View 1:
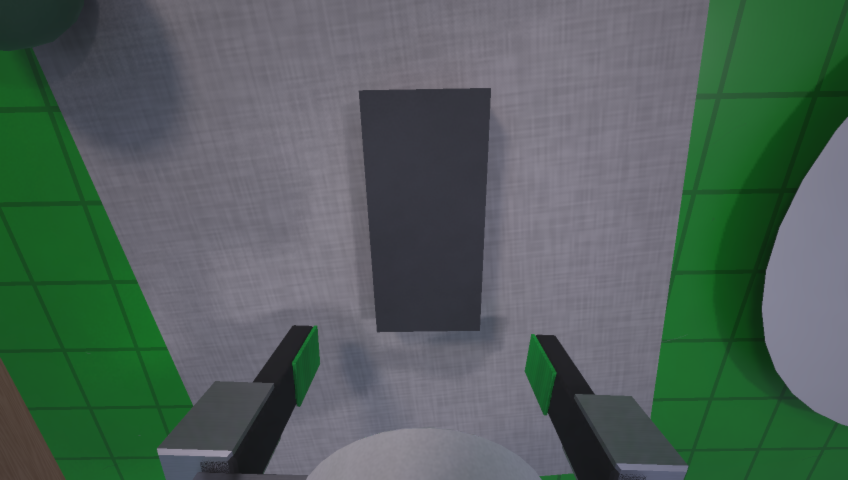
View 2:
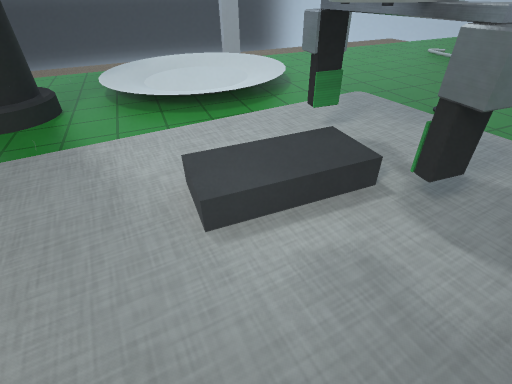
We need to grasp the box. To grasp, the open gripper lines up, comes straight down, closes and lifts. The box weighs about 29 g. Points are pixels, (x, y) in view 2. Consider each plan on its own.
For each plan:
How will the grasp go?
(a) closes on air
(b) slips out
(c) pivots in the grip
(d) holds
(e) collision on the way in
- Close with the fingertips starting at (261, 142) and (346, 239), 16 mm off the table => d
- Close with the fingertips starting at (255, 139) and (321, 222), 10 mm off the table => d
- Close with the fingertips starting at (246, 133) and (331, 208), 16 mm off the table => d
